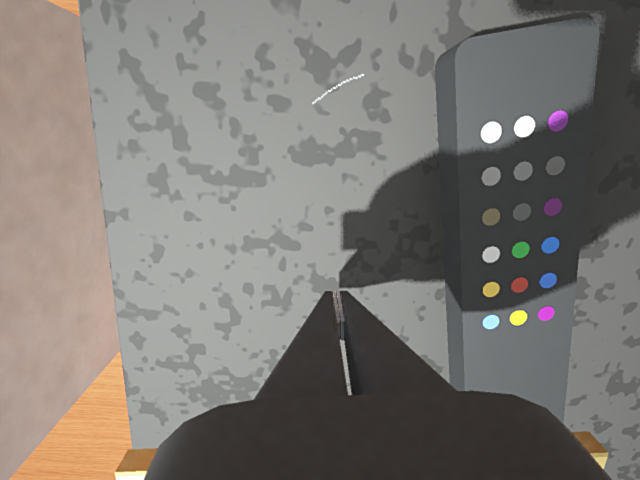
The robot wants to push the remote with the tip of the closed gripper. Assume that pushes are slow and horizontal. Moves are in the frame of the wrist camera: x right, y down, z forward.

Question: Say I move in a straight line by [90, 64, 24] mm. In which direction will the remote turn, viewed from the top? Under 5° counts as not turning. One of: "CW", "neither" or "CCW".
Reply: CCW

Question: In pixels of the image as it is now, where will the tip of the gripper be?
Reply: [506, 413]

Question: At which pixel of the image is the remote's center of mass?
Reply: [506, 267]
